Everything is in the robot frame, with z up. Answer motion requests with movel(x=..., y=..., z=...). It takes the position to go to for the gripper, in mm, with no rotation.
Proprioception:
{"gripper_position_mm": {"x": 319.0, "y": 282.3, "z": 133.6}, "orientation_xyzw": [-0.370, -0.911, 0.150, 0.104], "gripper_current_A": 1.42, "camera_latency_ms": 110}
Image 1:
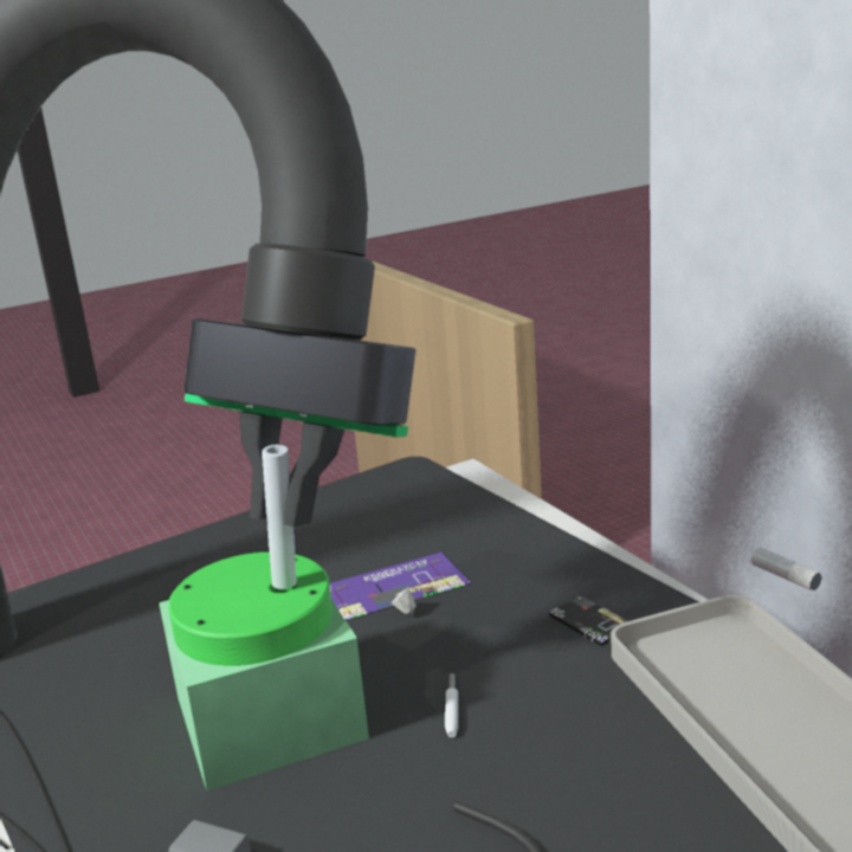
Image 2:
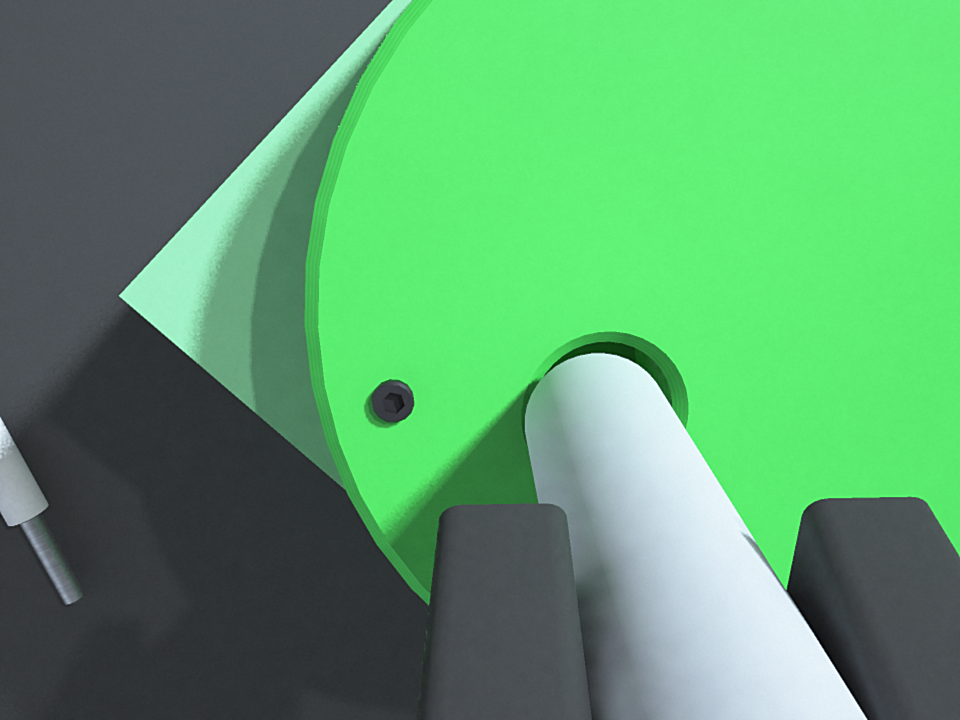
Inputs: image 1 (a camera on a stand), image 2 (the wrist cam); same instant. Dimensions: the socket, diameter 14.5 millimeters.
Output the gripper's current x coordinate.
319.0
